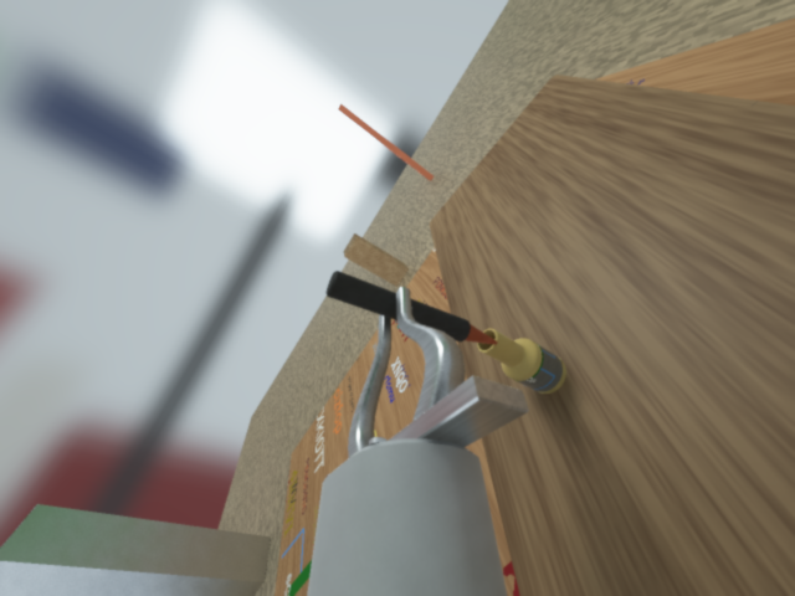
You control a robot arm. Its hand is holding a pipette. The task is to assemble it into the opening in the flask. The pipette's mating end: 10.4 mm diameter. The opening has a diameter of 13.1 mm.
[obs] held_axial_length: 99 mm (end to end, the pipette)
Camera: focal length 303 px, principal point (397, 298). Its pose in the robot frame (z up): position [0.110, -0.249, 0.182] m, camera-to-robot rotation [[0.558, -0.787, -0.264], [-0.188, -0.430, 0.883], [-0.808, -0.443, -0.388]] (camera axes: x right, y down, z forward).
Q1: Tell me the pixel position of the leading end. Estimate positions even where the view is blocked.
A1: (496, 342)
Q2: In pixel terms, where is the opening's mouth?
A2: (486, 340)
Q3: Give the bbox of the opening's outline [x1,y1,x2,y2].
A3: [478, 330, 495, 350]
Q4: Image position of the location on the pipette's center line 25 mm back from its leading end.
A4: (461, 330)
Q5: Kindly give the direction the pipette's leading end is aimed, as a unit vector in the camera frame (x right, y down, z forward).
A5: [0.88, 0.33, 0.35]
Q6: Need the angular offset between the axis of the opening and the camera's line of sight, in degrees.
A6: 49
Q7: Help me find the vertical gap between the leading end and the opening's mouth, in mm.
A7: 0.3
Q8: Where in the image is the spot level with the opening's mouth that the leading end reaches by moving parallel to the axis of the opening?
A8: (496, 343)
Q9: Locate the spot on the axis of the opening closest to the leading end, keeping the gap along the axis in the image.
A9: (486, 339)
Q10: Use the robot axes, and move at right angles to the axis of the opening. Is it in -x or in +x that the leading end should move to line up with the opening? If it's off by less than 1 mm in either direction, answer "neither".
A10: -x
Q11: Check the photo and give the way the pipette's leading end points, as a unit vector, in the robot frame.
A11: [0.14, 0.00, -0.99]
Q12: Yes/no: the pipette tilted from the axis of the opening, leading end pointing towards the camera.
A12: Yes
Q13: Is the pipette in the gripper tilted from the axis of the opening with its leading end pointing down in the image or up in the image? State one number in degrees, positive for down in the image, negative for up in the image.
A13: -8
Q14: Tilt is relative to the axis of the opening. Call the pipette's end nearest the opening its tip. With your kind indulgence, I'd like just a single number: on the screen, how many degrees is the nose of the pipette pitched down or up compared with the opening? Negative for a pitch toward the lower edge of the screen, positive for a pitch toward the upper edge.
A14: +8°
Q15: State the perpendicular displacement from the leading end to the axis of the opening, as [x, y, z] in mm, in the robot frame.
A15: [-3.5, 7.9, 0.0]
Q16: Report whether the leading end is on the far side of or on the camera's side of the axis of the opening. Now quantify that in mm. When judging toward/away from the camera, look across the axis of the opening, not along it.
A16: 8.5 mm to the camera's side
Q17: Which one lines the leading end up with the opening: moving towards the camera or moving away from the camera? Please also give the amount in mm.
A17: 8.5 mm away
